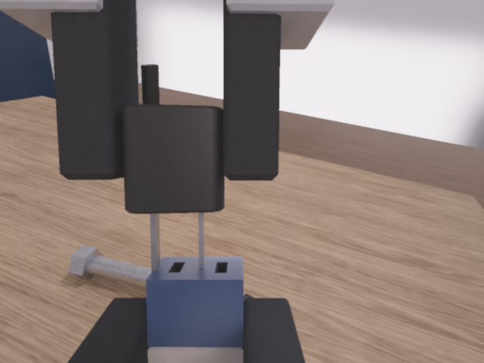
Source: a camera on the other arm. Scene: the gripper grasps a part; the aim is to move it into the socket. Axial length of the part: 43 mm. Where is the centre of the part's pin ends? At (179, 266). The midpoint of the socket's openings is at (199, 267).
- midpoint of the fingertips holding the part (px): (177, 177)
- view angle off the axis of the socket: 69°
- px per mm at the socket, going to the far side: 1.3

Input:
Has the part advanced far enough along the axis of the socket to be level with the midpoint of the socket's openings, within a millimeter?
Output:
yes

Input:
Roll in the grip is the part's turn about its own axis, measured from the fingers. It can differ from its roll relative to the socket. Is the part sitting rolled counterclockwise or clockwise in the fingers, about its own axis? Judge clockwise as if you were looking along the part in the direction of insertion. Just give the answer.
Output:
counterclockwise

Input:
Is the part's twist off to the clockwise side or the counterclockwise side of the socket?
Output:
counterclockwise

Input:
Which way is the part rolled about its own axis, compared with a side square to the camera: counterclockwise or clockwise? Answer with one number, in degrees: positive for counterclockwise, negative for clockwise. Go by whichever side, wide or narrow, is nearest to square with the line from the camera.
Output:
-5
